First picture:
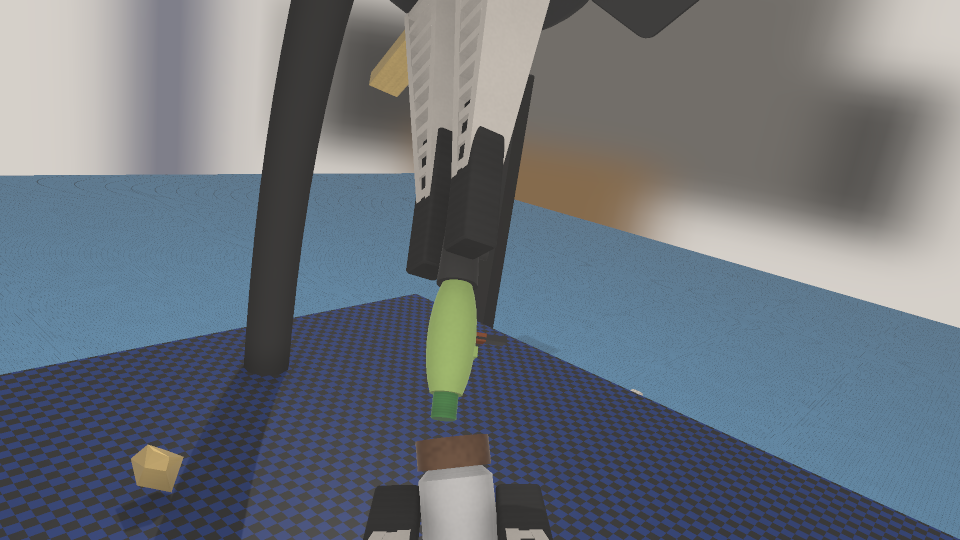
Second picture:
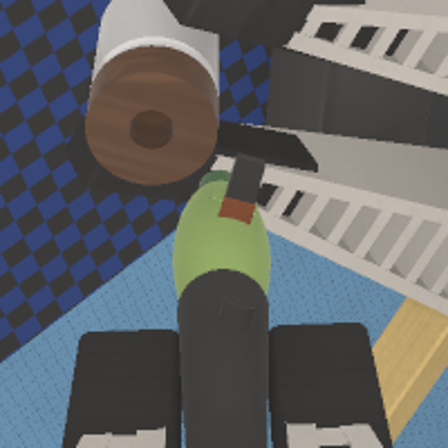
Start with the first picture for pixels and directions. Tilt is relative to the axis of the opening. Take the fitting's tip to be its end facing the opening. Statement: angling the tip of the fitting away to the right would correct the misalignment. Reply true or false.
true
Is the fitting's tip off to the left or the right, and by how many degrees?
The left, 11°
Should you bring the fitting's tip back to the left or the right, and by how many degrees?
The right, 11°
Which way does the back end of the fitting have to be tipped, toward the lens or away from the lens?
Toward the lens
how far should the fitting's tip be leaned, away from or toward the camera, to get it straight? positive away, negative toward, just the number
+5°
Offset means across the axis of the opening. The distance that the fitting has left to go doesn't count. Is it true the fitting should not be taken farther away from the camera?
No
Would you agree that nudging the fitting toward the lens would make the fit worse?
Yes
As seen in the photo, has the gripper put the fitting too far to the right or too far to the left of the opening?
It has put it too far to the left.
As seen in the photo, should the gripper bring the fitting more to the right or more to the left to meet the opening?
It should bring it more to the right.
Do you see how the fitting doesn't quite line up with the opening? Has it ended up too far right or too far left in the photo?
It's ended up too far left.
